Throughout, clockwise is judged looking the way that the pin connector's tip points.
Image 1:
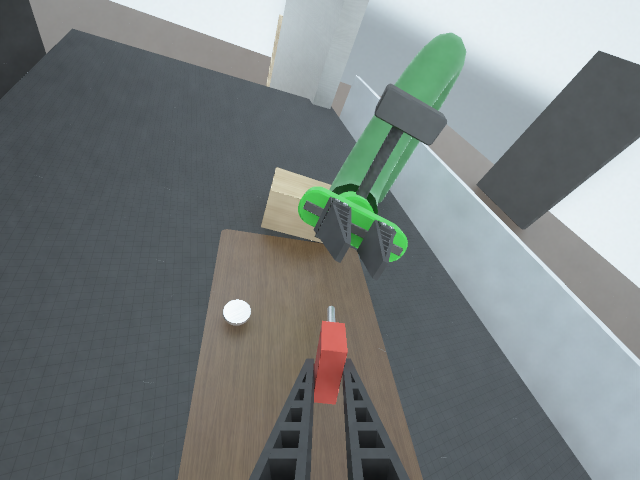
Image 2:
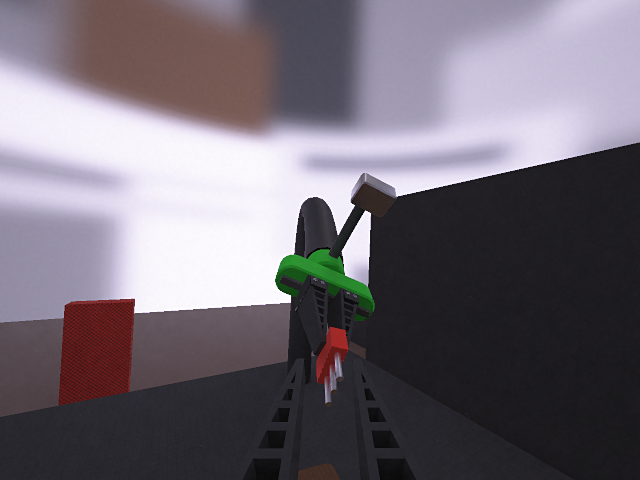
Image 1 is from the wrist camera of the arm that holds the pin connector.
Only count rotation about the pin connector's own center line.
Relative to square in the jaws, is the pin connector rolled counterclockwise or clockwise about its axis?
clockwise
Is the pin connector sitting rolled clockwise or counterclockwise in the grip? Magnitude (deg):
9° clockwise
